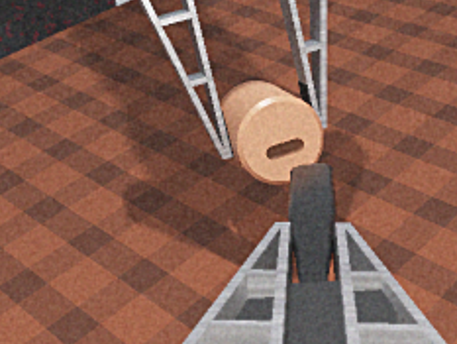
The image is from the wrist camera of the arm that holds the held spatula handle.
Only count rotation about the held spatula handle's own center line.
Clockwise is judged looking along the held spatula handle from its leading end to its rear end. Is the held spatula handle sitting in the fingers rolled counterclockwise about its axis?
no
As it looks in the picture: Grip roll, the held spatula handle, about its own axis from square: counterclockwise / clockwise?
counterclockwise
